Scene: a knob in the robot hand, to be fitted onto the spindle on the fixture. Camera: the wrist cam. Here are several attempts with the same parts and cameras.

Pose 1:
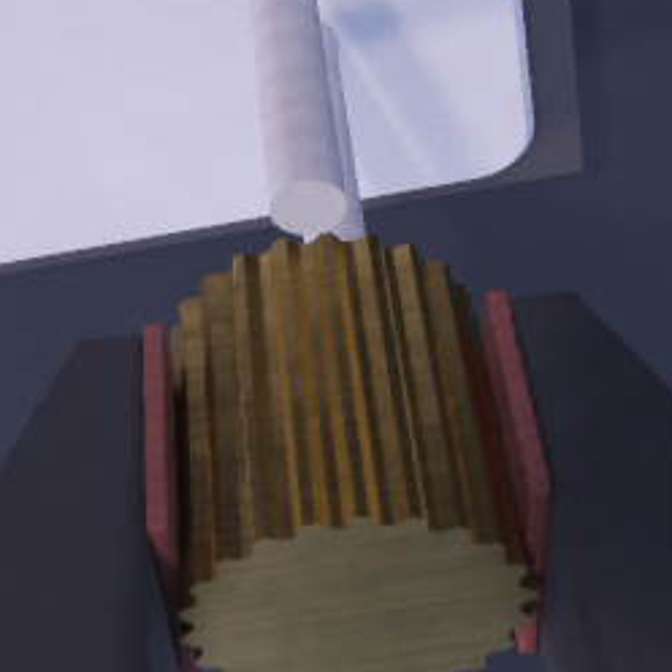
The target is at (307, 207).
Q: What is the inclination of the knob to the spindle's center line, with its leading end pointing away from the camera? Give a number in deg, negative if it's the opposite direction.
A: 0
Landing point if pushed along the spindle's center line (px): (307, 207)

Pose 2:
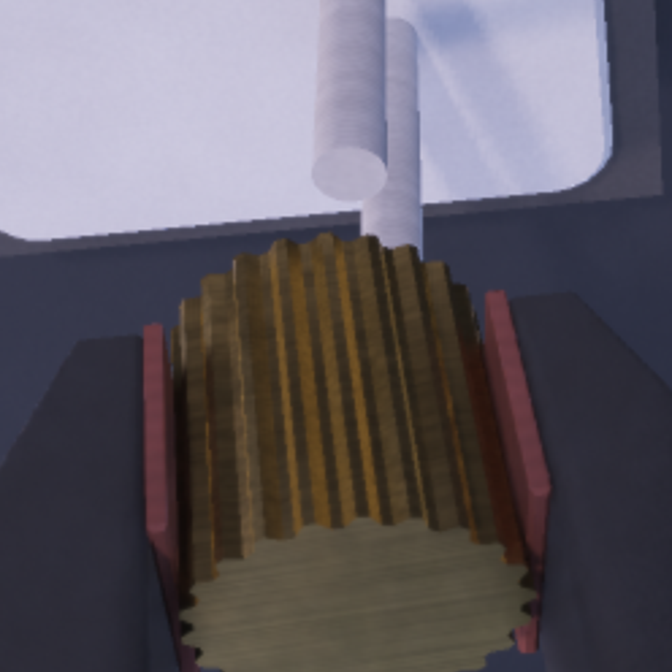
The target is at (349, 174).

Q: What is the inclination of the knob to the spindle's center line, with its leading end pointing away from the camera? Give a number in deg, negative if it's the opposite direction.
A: -2
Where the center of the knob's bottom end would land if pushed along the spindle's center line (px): (329, 166)

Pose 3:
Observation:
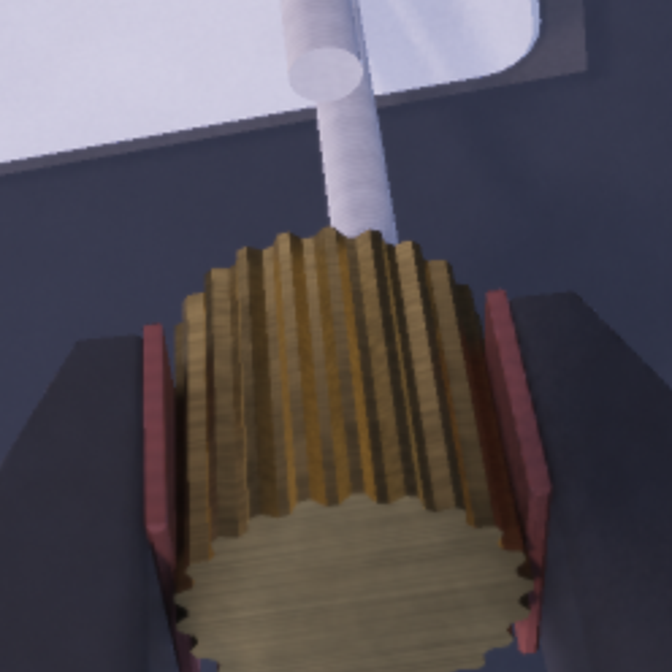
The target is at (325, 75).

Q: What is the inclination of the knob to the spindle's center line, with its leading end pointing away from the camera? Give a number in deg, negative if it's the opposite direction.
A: +6
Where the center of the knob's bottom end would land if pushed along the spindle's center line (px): (300, 106)

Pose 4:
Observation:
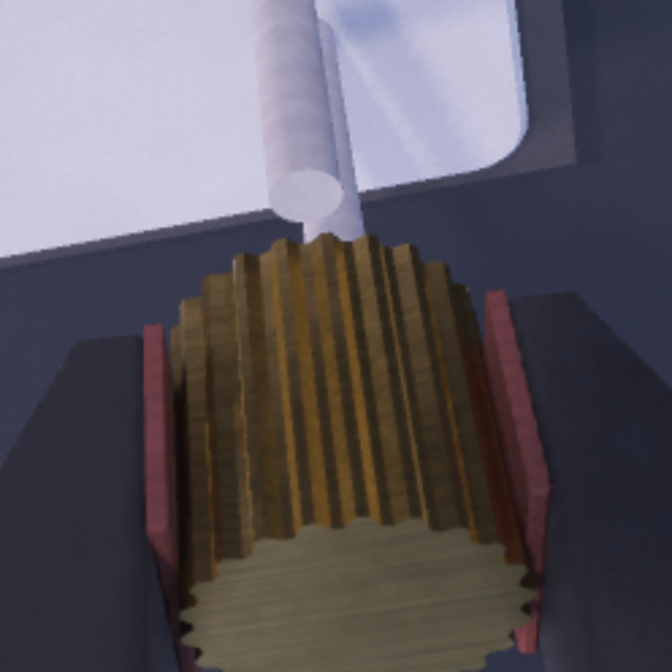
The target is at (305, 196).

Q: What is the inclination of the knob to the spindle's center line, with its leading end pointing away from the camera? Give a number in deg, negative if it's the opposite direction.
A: 0
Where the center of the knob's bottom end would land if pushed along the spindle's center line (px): (302, 166)

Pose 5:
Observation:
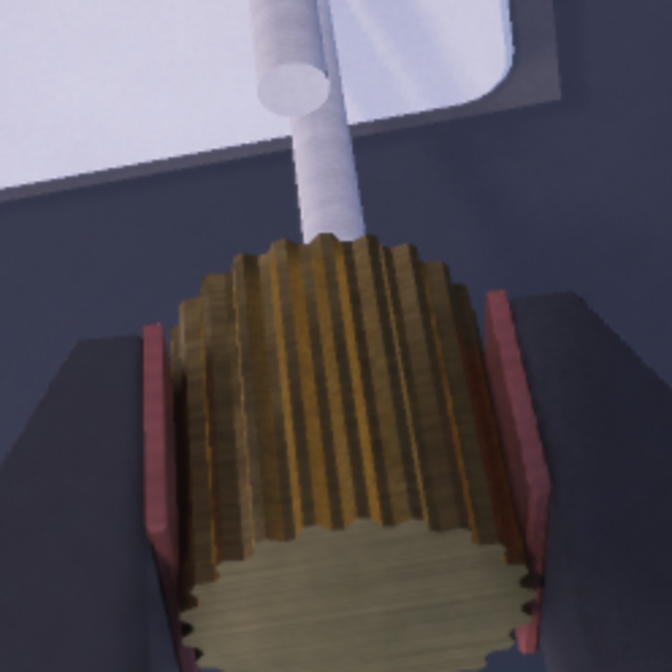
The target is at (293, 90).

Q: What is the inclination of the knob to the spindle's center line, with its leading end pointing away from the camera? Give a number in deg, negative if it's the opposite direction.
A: 0
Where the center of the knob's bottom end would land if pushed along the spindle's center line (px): (293, 91)

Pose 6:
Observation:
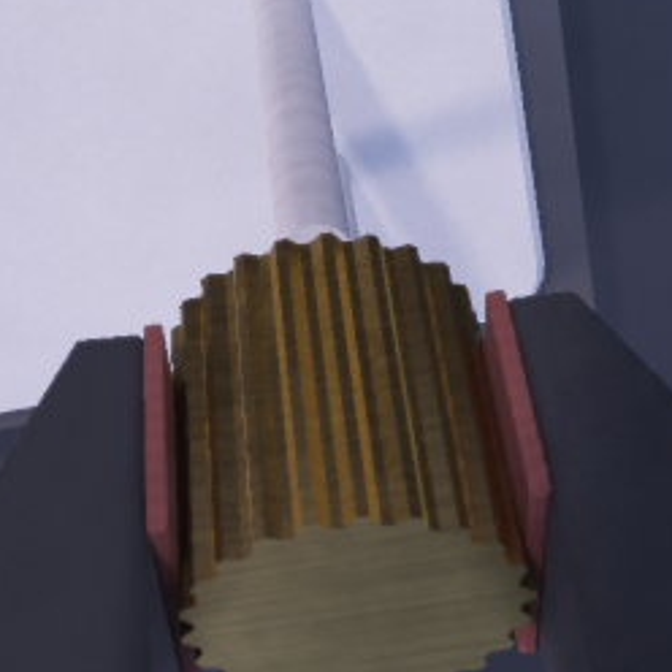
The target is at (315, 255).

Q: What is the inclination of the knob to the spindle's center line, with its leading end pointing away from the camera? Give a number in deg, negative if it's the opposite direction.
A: -11
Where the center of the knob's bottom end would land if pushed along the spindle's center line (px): (308, 222)

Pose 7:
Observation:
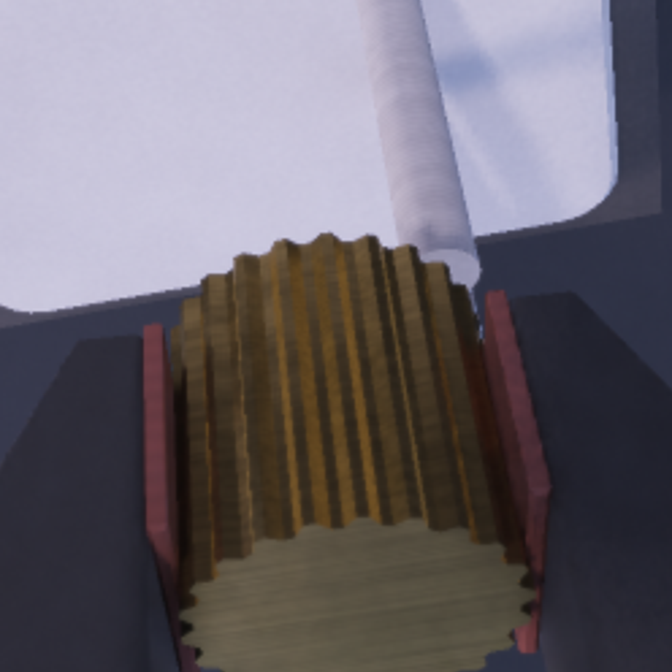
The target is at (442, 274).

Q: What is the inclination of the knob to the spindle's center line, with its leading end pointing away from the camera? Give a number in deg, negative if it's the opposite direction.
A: 0
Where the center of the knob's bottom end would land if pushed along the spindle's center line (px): (310, 225)

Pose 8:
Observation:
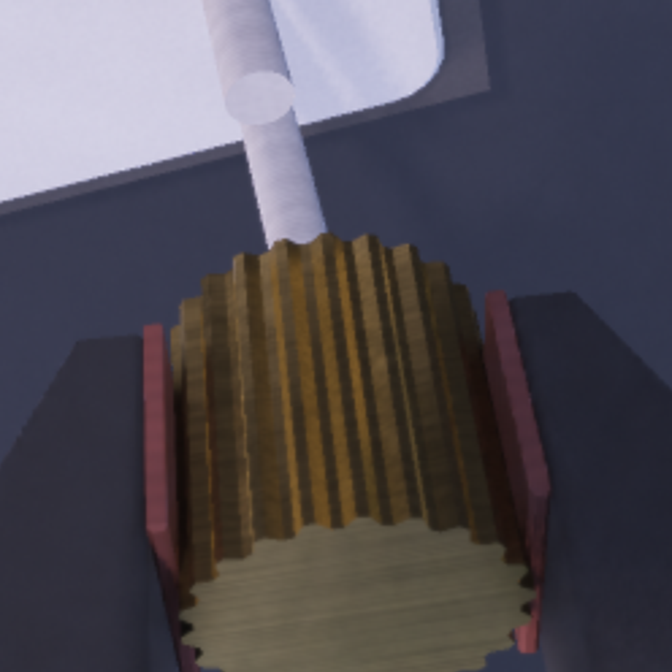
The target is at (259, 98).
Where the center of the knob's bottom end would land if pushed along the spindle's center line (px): (260, 84)
